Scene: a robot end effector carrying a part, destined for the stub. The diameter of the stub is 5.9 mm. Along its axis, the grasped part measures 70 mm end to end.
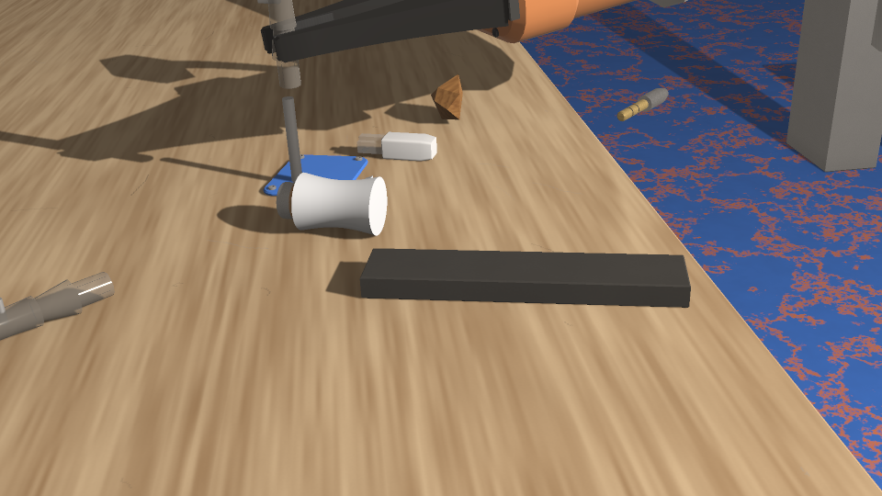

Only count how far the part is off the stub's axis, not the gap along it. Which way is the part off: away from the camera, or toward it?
toward
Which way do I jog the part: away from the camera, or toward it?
away
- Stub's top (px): (287, 98)
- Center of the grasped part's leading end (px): (290, 85)
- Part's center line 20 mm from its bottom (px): (285, 46)
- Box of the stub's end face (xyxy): [281, 96, 293, 99]
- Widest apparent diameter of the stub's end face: 12 px
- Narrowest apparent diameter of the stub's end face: 3 px
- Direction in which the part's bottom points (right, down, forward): [0.03, 0.84, 0.54]
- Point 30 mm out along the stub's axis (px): (280, 39)
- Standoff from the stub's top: 8.7 mm
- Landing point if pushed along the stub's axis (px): (292, 101)
